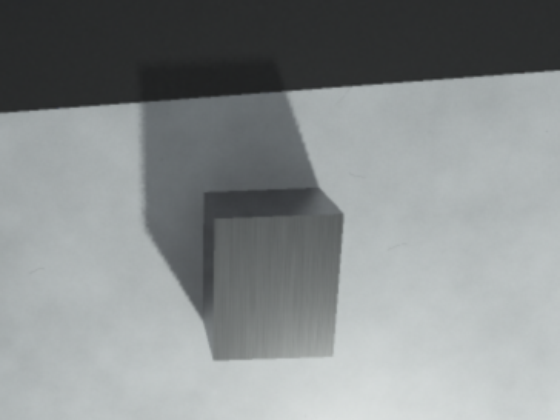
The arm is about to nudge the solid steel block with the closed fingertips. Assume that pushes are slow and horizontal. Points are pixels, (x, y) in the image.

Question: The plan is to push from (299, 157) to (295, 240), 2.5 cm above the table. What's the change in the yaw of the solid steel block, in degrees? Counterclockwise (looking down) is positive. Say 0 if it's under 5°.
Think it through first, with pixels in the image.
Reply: In the image, it goes mostly down.
The center of mass is at (267, 272). Projected to the push's height, it's at (268, 276).
The push's line passes right of the center of mass.
Pushing down, right of the center of mass, turns it clockwise.
Answer: -7
